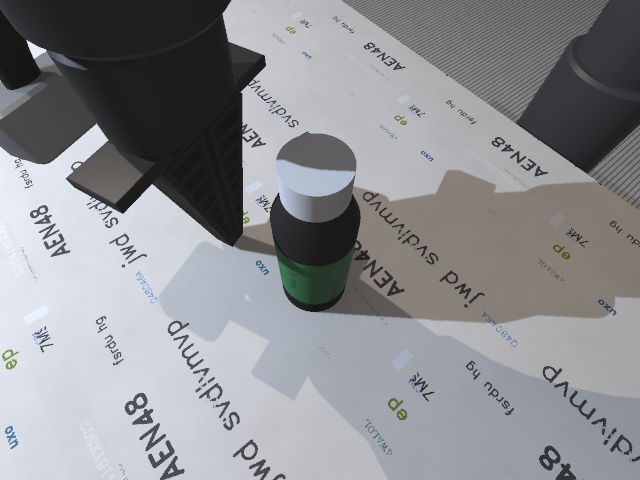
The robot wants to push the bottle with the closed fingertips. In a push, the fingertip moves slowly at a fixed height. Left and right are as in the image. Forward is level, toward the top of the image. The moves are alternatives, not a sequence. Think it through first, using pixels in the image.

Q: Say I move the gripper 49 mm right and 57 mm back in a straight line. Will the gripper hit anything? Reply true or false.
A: Path of the gripper's tip: [230, 236] to [304, 324]
Height above the table: 4 mm to 4 mm
After 34 mm, the body of the gripper hits the bottle at [280, 151].
Answer: true

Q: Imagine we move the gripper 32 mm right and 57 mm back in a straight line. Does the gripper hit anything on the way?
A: Path of the gripper's tip: [230, 236] to [273, 323]
Height above the table: 4 mm to 4 mm
After 38 mm, a finger hits the bottle at [275, 199].
Answer: Yes.
